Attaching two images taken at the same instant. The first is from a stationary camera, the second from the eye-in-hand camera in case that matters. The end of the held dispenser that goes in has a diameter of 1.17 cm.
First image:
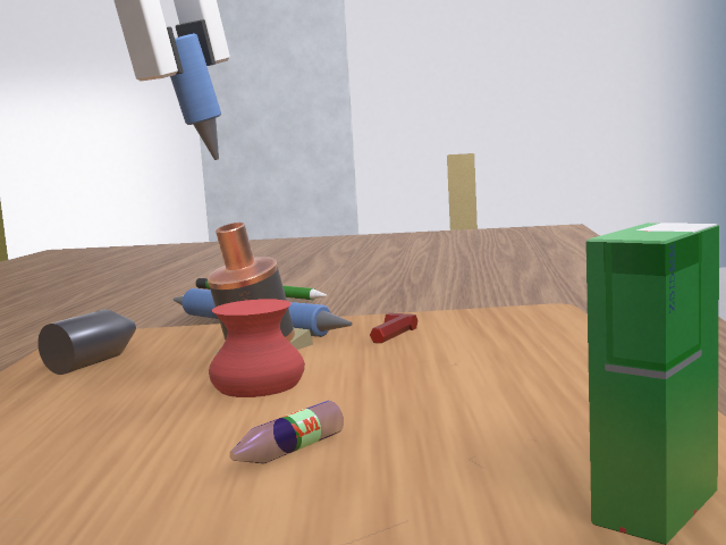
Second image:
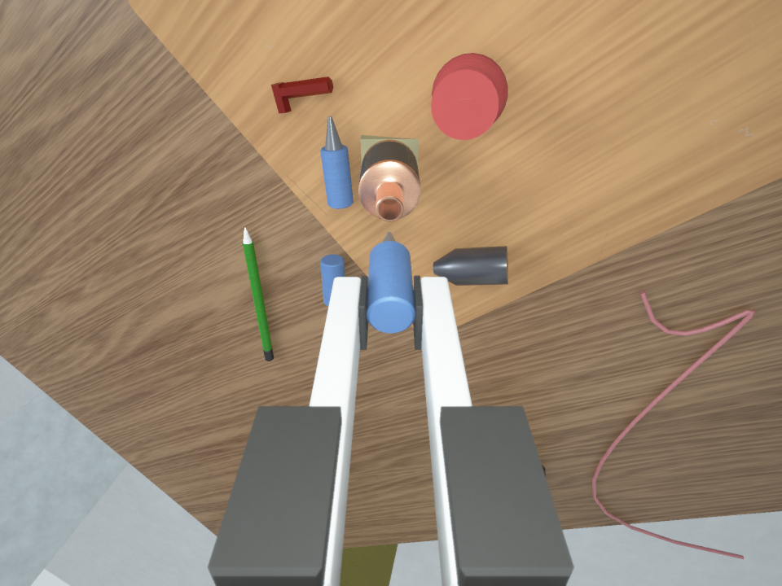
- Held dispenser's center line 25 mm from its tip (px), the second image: (389, 264)
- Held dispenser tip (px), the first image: (216, 159)
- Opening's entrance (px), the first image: (229, 227)
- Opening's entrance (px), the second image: (389, 209)
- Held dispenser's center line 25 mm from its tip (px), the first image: (200, 109)
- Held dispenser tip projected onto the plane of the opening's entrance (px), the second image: (389, 202)
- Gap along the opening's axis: 35 mm
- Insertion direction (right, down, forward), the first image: [0.21, 0.92, 0.32]
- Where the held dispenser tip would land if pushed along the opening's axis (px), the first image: (235, 226)

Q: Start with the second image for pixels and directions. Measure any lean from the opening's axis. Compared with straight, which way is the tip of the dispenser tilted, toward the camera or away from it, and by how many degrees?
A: Toward the camera, 3°

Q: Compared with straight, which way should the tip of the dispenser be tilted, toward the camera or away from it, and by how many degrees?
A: Away from the camera, 3°
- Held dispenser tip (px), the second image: (389, 233)
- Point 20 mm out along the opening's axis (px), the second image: (389, 226)

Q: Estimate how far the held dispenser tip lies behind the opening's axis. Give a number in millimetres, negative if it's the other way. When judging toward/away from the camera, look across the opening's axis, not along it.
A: -4

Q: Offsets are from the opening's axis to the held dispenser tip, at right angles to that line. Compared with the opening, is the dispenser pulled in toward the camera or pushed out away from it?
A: Pulled in
